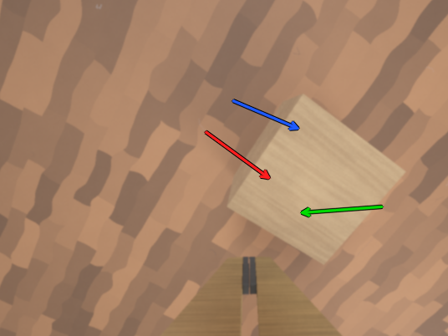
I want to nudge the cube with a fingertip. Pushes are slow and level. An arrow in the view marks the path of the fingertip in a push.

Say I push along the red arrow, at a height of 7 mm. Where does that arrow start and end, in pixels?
From [206, 132] to [268, 177]

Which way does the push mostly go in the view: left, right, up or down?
right

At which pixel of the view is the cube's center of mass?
[301, 174]

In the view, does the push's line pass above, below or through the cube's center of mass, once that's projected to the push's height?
Below it

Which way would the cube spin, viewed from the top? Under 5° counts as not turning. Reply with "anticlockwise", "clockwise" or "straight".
anticlockwise
